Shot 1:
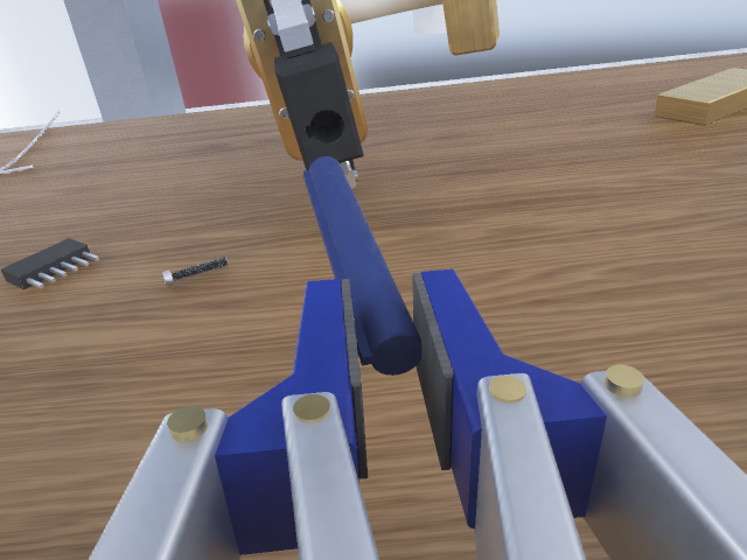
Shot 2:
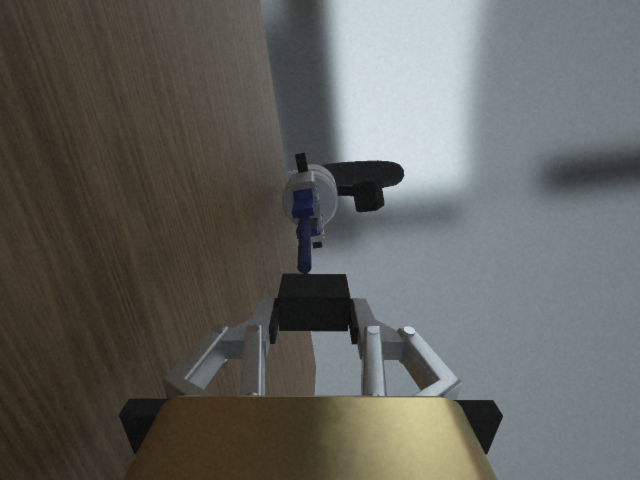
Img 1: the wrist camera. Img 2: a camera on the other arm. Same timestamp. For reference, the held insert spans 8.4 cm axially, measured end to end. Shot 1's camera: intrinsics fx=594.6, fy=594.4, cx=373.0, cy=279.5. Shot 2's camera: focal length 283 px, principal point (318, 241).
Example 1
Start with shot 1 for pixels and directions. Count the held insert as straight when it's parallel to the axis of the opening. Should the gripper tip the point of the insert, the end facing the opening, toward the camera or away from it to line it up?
Away from it

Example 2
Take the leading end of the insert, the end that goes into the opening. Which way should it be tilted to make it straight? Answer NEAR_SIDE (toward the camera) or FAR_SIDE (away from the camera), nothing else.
FAR_SIDE

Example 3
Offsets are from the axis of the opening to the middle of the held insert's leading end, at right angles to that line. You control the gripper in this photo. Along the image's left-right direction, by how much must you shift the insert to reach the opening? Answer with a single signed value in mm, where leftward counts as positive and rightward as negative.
-4.0 mm

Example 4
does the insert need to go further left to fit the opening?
no

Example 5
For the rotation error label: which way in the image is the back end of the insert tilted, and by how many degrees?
Right, 3.5°

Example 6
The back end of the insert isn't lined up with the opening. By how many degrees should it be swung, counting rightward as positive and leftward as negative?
-3.5°

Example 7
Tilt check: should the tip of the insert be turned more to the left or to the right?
right

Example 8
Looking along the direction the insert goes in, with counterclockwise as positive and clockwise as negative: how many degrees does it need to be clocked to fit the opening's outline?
11.0°

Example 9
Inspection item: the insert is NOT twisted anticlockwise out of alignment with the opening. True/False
True

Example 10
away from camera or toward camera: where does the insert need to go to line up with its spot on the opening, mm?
toward camera, 3.3 mm
